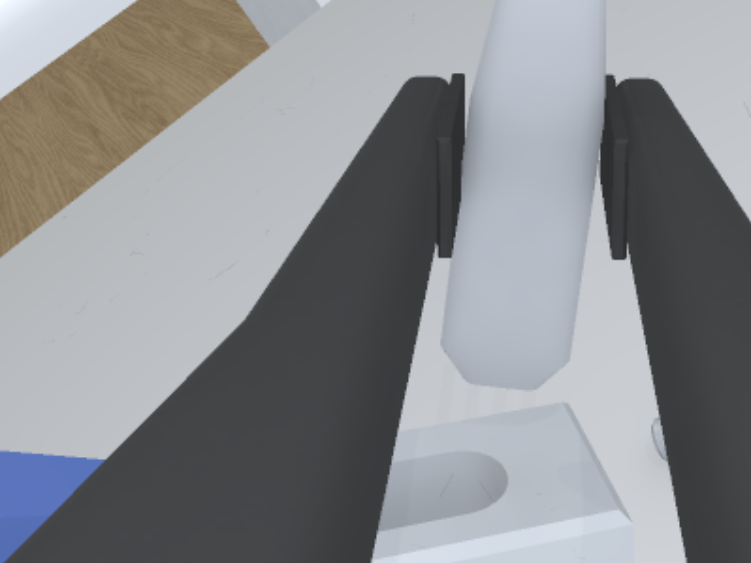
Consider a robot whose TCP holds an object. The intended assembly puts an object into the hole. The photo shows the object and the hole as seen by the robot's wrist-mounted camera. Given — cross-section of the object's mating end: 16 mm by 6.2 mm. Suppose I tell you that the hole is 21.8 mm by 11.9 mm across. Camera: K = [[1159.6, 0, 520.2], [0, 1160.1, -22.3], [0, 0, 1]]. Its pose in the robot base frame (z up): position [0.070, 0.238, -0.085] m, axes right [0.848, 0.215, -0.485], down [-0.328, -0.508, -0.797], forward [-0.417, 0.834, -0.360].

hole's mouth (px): [416, 489]
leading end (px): [501, 379]
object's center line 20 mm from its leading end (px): [521, 226]
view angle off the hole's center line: 54°
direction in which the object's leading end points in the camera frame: [-0.12, 0.98, 0.17]
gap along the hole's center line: 8.5 mm
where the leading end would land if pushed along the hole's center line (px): [504, 441]
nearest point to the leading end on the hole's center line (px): [413, 424]
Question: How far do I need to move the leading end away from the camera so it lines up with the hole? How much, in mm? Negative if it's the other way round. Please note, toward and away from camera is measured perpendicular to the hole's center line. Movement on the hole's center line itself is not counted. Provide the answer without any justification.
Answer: -8.0
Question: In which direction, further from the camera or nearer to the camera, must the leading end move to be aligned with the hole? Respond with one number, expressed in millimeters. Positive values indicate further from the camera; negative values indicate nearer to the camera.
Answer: -8.0
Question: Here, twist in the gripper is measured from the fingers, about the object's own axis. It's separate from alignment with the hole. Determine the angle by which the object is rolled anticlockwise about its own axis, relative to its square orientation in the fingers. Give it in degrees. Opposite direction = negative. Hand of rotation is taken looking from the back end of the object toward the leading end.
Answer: 1
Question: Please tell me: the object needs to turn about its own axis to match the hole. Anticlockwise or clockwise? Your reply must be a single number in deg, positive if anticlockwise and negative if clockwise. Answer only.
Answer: 14
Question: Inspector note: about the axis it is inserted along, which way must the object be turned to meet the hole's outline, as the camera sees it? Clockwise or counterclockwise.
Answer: counterclockwise
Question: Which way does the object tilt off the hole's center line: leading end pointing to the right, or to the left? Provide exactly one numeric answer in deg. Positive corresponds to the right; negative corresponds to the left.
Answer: -9
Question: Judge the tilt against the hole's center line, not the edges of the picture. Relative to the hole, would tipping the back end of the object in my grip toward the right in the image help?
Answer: No
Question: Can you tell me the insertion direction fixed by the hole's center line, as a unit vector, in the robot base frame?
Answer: [-0.38, -0.31, -0.87]
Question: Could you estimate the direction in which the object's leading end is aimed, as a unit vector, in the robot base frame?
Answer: [-0.50, -0.38, -0.78]
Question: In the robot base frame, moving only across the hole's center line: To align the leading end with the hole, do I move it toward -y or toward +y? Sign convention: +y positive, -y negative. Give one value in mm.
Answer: -10.4
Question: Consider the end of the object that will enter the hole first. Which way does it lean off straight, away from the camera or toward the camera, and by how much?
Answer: Toward the camera, 2°
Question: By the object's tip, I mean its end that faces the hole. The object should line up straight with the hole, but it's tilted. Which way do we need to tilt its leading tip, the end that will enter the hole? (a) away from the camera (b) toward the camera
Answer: a
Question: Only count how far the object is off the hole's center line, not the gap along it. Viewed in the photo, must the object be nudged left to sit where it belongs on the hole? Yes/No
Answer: Yes
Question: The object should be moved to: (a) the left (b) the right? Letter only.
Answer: a
